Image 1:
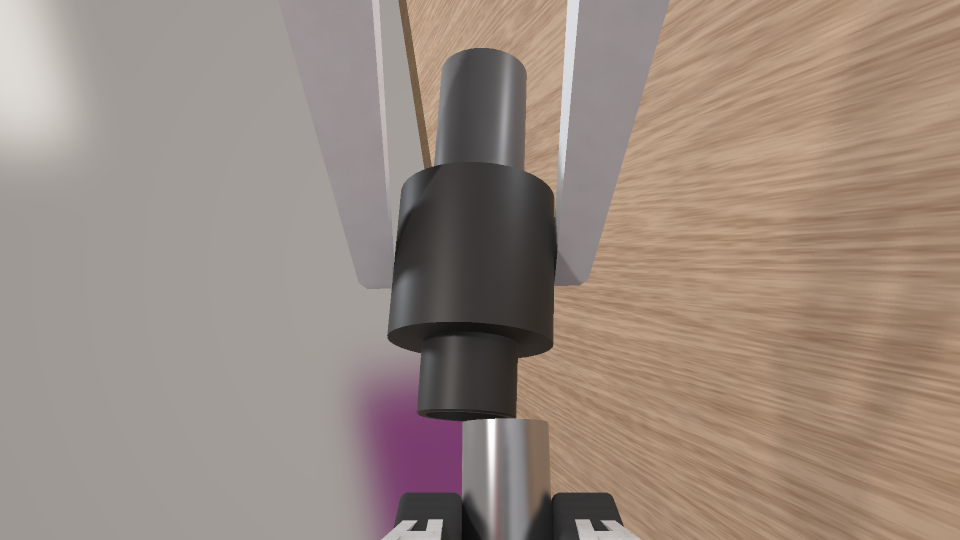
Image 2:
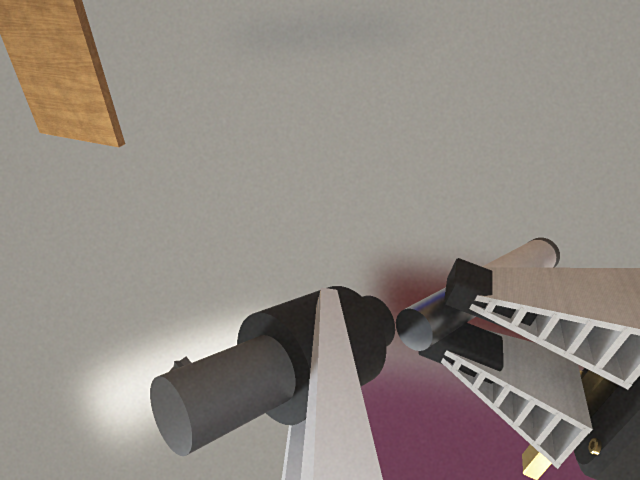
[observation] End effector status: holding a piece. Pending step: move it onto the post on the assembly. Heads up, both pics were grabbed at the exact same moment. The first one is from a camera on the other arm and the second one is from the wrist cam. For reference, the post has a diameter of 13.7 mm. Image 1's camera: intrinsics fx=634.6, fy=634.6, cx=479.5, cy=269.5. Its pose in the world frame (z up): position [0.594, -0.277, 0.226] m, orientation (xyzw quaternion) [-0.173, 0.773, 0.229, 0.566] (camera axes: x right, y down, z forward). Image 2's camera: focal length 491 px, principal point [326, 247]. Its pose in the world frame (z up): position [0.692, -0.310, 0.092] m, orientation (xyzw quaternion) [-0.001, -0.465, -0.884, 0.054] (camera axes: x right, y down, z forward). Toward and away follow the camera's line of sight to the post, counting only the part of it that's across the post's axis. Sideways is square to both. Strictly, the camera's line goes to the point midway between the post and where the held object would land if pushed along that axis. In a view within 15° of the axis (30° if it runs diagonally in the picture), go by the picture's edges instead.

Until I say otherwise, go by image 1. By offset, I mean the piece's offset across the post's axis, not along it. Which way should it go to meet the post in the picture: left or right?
Right
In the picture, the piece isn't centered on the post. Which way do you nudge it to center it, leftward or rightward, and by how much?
Rightward, 6.6 mm
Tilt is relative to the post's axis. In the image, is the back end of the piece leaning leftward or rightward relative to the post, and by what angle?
Rightward, 3°
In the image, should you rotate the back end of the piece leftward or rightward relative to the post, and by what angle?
Leftward, 3°
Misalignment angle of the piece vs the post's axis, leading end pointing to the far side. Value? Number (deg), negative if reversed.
-1
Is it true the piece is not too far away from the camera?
No
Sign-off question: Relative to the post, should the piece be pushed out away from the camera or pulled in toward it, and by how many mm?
In toward the camera, 12.6 mm
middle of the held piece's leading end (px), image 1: [466, 416]
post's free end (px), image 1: [505, 422]
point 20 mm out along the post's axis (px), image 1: [504, 301]
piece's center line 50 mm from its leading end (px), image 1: [479, 168]
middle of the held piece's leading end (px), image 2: [373, 321]
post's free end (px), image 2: [413, 329]
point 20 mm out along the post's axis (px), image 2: [372, 354]
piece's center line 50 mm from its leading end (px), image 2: [250, 378]
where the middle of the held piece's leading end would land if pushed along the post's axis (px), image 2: [377, 319]
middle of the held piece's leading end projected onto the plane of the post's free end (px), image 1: [466, 429]
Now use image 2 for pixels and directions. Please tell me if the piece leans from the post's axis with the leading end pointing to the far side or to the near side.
far side
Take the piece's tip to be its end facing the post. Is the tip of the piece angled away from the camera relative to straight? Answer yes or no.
yes
